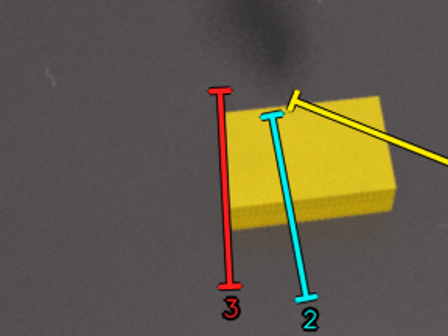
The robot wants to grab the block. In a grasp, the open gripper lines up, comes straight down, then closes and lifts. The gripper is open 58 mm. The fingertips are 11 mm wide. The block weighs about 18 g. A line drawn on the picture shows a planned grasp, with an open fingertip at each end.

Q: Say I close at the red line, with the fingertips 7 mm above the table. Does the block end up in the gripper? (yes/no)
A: yes
